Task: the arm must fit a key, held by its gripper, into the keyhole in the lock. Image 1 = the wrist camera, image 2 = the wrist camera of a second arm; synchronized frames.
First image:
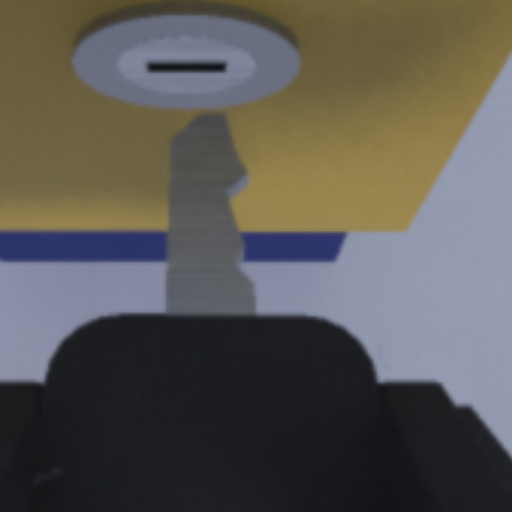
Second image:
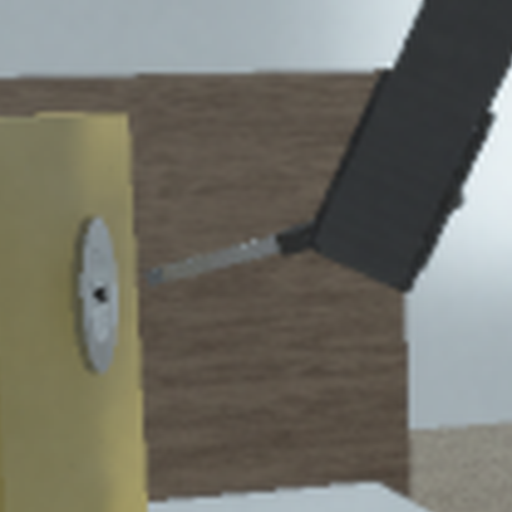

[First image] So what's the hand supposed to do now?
Tilt the key's back end 14° away from the viewer, pivoting on its tip. Move the key 2.5 mm to the left and 2.2 mm away from the viewer. Then push it straight in.
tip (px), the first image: [212, 119]
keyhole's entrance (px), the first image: [186, 66]
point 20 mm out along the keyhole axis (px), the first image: [184, 267]
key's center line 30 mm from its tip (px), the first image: [211, 439]
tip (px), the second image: [148, 278]
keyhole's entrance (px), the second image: [100, 295]
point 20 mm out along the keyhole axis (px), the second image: [239, 293]
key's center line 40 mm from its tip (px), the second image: [416, 206]
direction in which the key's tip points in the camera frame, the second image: [-0.96, 0.25, 0.12]
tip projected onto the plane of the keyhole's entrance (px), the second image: [103, 279]
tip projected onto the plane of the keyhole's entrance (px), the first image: [212, 57]
